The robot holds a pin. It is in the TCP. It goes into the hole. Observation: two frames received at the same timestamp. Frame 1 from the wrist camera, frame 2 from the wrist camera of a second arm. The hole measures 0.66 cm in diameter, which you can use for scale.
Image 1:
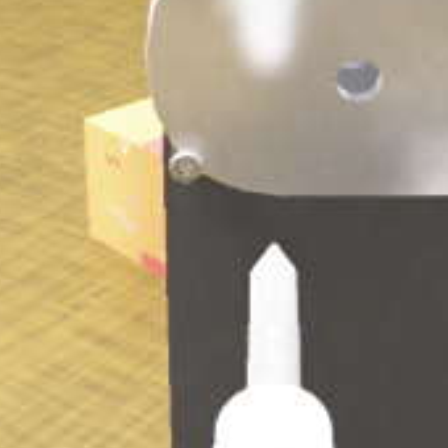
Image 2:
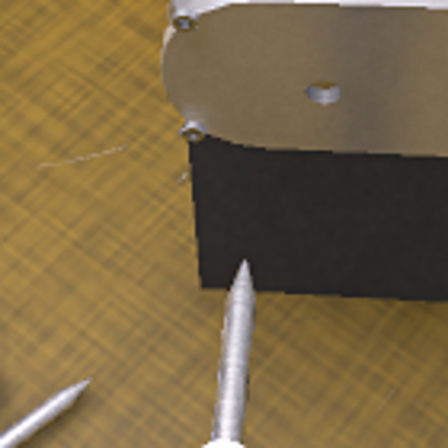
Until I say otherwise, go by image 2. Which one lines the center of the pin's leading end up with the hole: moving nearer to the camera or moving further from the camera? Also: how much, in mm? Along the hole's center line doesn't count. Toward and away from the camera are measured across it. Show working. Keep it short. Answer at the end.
Image 2: leading end at (245, 262), hole at (323, 92)
Image 1: leading end at (274, 247), hole at (358, 80)
Let g be the gap along the axis, d the offset away from image 2's camera, and s the offset to the right in image 2
s ≈ -12.2 mm
In image 2 it looks 30.9 mm out along the axis: 0.77 g + 0.63 d + 0.02 s = 30.9
In image 1 it looks 17.6 mm out along the axis: 0.36 g + 0.9 d + 0.24 s = 17.6
Solving: g = 32.4 mm, d = 9.9 mm
So: 9.9 mm nearer

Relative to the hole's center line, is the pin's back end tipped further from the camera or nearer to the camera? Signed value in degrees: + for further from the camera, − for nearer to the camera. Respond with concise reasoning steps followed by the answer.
If it were straight, the pin would be seen about 58° from end-on
It's seen about 56° from end-on
Its back end leans 58 - 56 = 2° nearer to the camera, so its leading end points further from the camera
So: -2
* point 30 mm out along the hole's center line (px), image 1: (377, 168)
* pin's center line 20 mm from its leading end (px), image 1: (274, 331)
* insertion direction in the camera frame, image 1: [-0.01, -0.31, 0.95]
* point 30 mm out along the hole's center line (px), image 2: (317, 226)
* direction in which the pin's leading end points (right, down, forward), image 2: [0.11, -0.74, 0.66]
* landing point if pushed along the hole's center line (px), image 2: (257, 120)
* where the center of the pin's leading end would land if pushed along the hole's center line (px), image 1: (271, 141)
